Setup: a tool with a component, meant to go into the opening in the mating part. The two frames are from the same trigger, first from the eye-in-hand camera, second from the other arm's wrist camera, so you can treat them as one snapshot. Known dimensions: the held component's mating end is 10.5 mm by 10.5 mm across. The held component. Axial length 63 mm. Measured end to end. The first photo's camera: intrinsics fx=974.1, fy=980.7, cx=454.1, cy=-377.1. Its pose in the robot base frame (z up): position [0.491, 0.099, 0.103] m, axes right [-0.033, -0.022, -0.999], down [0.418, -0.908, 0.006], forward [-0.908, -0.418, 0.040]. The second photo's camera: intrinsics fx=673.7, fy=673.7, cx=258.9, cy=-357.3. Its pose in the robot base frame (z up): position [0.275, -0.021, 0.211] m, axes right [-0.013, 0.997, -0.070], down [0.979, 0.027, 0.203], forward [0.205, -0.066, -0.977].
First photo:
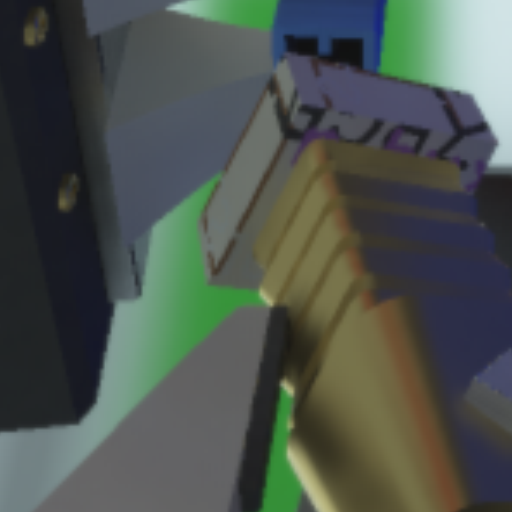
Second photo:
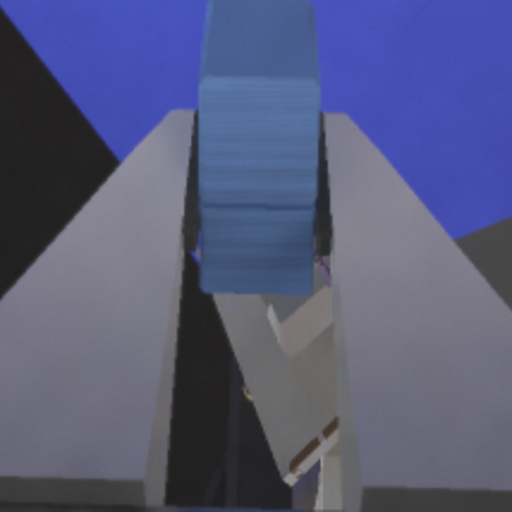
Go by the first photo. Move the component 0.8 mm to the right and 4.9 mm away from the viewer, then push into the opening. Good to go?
No. Swing the component's rear end 21 degrees to the left and 14 degrees away from the viewer, pivoting on its leading end. Roll it 29 degrees anticlockwise, as seen from its rear end. Then make that move, and push it straight in.
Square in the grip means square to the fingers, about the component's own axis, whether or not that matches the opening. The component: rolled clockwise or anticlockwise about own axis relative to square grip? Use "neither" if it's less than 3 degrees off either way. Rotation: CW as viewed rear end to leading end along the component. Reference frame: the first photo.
Clockwise
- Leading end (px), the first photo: (315, 85)
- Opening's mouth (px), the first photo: (324, 65)
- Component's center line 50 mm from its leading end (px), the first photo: (434, 423)
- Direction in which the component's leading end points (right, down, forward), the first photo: [-0.36, -0.25, 0.90]
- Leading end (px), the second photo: (288, 273)
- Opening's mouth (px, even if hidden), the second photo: (257, 232)
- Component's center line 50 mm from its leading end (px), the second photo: (323, 345)
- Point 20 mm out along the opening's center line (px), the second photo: (255, 333)
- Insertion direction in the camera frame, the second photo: [0.01, -0.98, -0.21]
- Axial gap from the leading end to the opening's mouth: 7.7 mm
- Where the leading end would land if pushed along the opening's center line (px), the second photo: (289, 233)
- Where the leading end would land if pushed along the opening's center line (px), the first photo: (323, 42)
